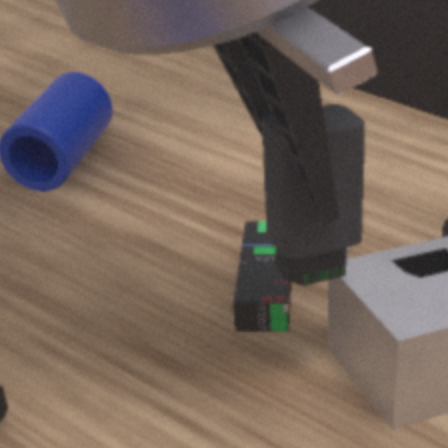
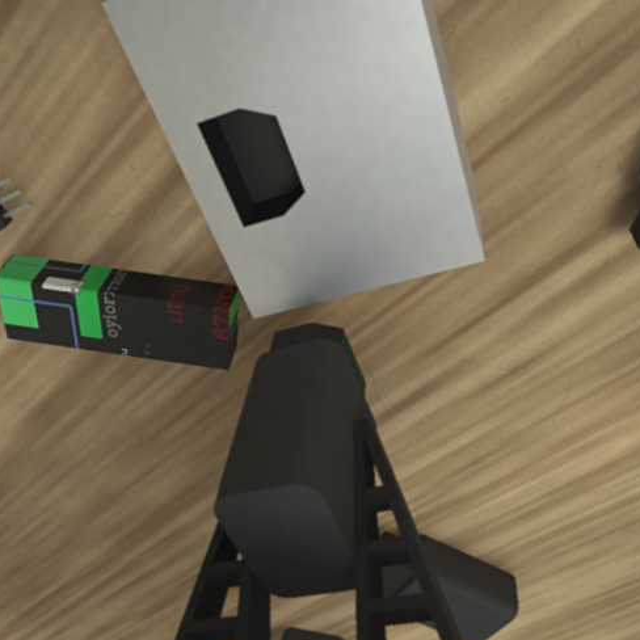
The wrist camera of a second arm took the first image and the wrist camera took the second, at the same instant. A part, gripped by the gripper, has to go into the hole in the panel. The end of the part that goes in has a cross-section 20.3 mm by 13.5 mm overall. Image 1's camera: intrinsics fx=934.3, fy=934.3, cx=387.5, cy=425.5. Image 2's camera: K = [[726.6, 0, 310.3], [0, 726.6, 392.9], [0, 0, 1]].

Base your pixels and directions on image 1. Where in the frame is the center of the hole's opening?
x=429, y=263

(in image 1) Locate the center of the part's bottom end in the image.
x=314, y=271

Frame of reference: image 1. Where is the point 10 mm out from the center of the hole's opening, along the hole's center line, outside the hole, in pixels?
x=431, y=236

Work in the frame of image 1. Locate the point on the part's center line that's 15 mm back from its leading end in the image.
x=314, y=226

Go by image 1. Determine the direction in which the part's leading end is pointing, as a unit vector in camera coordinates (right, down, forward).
[-0.04, 0.77, 0.64]

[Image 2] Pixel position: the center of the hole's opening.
x=255, y=166

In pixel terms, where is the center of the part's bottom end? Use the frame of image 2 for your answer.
x=324, y=362

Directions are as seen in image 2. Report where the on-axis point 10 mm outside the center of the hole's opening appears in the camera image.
x=245, y=189

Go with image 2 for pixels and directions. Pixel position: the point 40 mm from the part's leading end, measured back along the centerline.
x=297, y=510

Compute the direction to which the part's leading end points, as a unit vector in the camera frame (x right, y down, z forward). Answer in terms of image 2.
[0.12, -0.63, 0.76]

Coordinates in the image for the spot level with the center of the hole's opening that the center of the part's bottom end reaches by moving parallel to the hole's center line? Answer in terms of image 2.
x=327, y=344

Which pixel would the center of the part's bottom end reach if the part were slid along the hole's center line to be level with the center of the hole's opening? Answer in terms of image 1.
x=314, y=289

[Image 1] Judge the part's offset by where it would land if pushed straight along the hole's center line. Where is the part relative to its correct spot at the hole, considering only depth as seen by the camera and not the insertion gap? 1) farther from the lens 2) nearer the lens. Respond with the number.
2

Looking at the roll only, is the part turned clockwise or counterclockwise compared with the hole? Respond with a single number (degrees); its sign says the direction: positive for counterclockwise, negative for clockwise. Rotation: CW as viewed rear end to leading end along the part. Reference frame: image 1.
1
